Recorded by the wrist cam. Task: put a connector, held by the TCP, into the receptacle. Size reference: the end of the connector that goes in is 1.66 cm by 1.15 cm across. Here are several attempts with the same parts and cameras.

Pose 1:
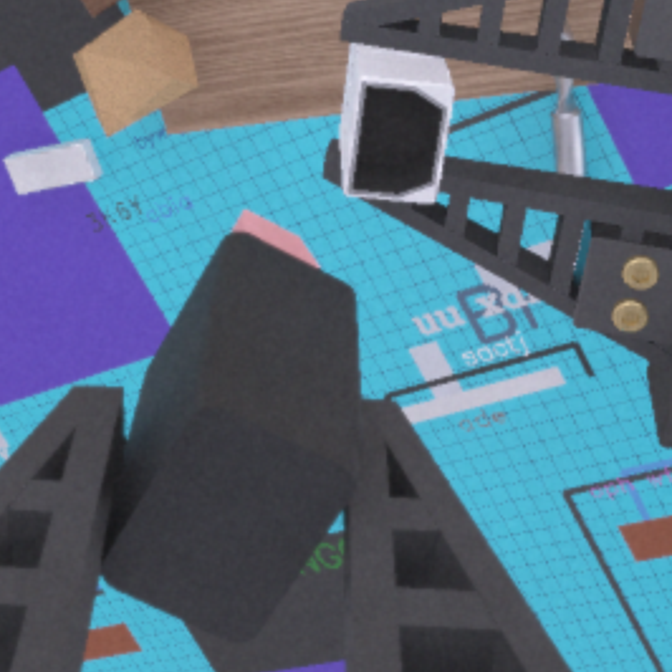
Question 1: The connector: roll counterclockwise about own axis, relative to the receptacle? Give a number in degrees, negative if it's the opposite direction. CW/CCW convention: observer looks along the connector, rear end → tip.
-23
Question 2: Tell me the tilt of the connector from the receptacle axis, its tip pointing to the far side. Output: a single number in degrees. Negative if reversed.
3
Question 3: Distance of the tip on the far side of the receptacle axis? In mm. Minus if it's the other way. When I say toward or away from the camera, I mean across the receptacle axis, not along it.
-2.9
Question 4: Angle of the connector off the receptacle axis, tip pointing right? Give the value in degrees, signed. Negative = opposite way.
1
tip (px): (254, 289)
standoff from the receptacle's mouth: 46.5 mm

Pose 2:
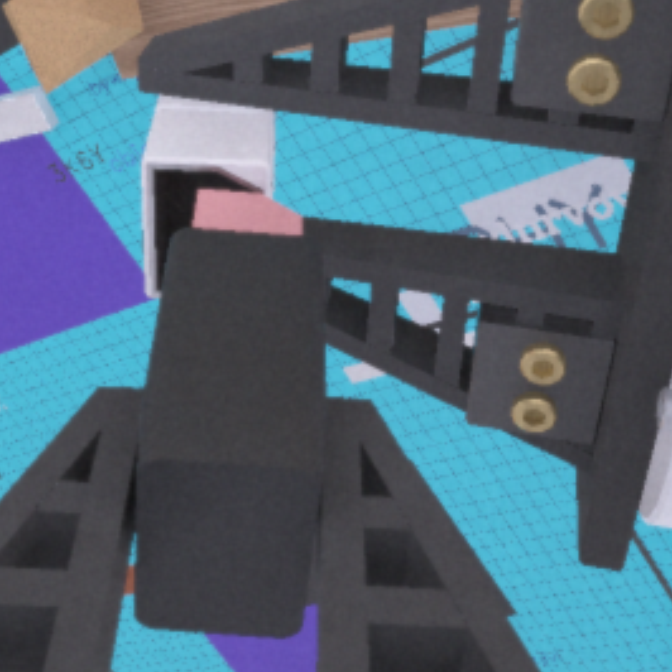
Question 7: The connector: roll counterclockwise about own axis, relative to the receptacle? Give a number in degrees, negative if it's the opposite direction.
-3
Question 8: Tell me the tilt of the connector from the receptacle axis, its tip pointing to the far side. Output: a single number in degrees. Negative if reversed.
0
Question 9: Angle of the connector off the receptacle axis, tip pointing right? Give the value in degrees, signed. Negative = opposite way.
-1
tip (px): (246, 254)
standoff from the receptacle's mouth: 3.6 mm

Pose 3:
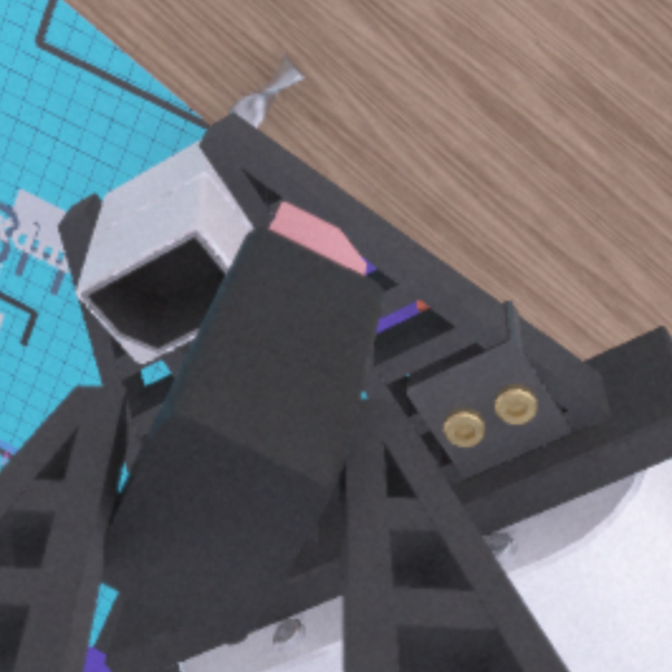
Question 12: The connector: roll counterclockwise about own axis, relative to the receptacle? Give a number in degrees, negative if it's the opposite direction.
33
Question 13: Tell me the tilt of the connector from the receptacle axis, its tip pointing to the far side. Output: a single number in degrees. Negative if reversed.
5
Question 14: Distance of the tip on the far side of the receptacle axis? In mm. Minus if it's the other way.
-13.7
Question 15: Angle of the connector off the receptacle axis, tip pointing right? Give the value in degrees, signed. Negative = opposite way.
10
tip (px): (299, 280)
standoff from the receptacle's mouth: 11.9 mm

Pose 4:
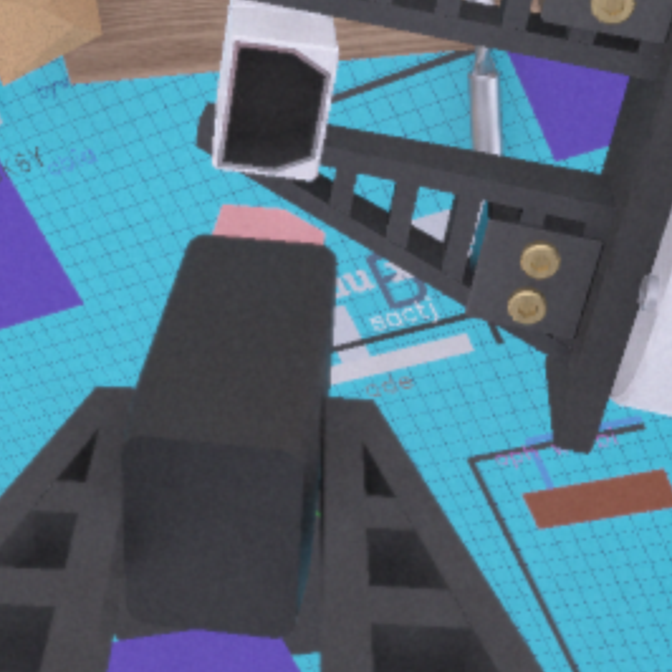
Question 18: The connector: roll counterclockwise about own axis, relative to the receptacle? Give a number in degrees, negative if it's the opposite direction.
7
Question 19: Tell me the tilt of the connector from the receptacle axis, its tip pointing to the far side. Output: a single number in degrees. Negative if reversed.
1
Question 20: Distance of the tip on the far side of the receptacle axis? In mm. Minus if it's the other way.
6.9
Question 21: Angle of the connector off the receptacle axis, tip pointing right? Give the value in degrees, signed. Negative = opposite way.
8
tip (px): (272, 272)
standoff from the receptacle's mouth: 29.3 mm

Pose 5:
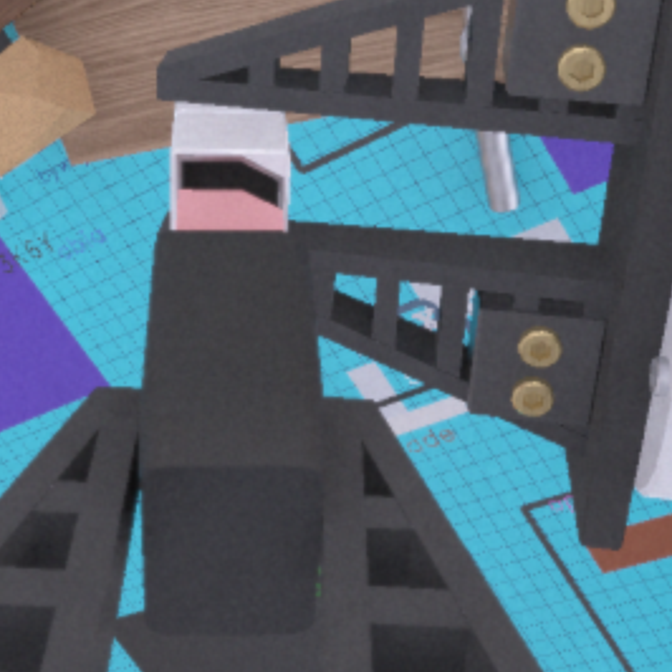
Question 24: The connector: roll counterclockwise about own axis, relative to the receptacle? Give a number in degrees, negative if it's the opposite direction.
0
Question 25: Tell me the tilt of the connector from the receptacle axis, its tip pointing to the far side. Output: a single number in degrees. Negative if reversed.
-7
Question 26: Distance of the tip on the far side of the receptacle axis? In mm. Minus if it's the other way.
-2.9
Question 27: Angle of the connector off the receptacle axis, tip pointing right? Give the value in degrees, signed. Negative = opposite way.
0
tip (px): (229, 251)
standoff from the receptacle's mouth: 12.3 mm

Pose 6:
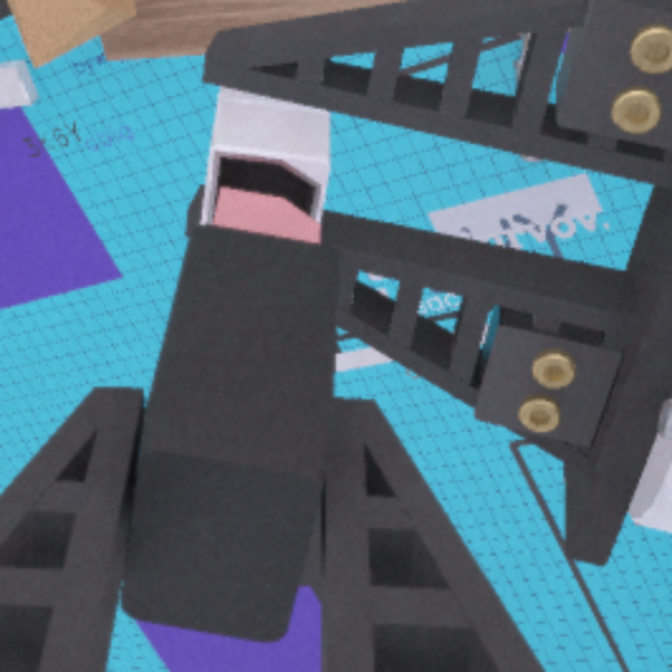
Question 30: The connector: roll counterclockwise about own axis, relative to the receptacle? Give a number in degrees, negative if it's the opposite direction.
-2
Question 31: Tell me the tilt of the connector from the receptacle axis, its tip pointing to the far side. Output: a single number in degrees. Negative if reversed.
0
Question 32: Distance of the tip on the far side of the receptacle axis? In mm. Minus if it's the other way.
-3.0
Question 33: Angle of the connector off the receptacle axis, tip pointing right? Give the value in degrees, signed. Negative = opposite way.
2
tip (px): (261, 257)
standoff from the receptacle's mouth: 11.8 mm

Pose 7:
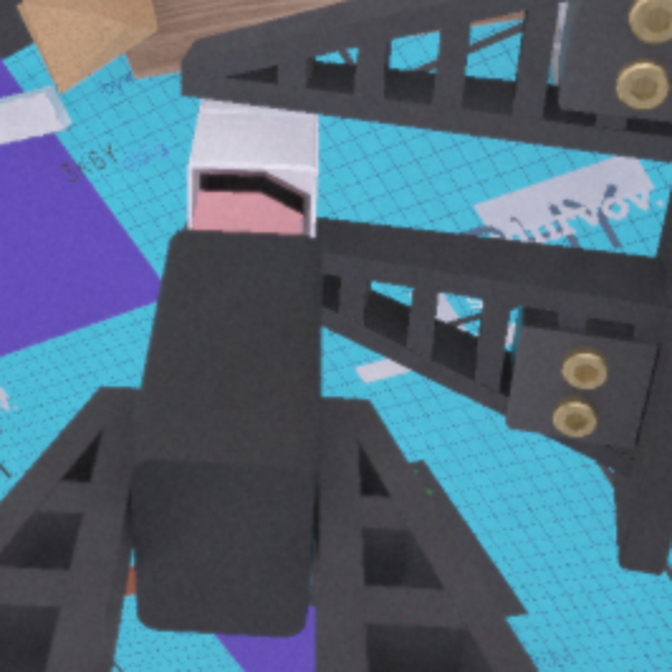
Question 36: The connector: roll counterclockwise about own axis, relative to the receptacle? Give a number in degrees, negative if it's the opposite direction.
0
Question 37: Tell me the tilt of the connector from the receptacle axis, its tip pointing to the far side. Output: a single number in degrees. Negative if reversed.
0
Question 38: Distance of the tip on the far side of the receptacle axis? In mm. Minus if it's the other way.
0.0
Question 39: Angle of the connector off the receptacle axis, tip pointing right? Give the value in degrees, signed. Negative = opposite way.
0
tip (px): (249, 255)
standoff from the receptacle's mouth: 3.3 mm

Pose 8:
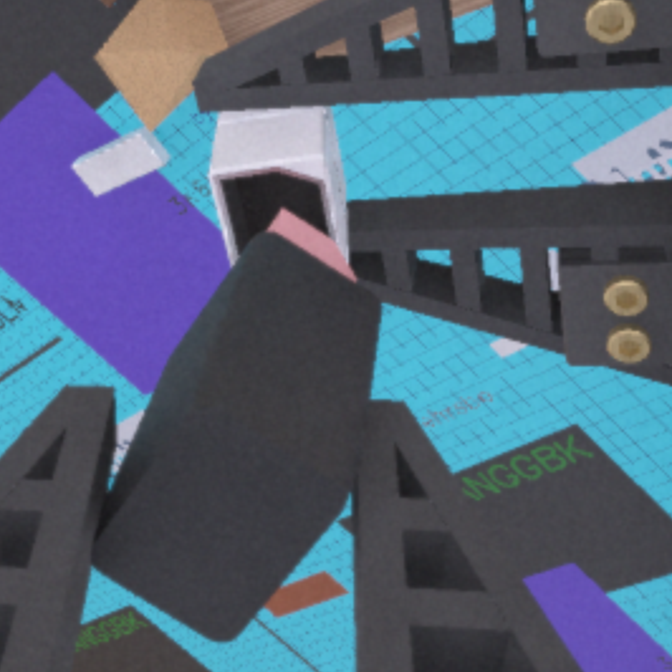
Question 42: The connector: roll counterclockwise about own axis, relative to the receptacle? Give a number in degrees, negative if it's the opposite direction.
-42
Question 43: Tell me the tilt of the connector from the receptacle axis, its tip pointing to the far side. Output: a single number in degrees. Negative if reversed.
9
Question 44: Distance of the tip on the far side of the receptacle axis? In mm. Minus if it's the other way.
-1.2
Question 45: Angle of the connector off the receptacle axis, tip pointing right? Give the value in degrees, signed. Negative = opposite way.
7
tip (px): (286, 289)
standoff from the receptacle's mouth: 13.6 mm
